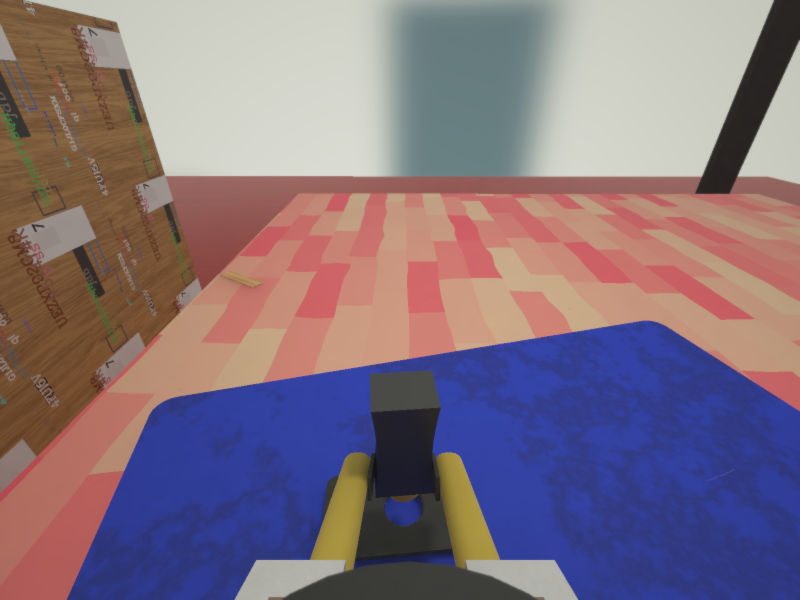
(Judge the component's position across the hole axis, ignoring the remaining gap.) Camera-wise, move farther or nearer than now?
Farther
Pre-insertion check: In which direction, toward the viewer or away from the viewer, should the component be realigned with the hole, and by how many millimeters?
Away from the viewer, 10 mm
